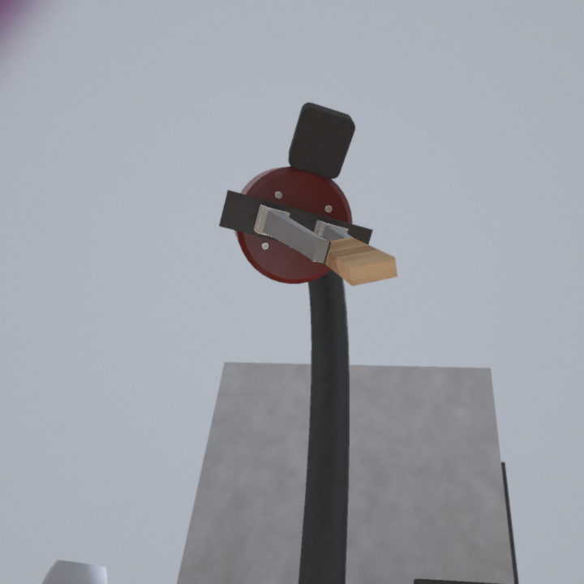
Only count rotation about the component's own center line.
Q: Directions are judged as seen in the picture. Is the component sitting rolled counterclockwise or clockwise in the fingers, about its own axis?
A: Counterclockwise
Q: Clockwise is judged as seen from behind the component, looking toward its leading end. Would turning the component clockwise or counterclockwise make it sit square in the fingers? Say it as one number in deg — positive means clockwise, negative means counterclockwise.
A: -25
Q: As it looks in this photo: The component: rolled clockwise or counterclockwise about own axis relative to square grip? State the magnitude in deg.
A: 25° counterclockwise
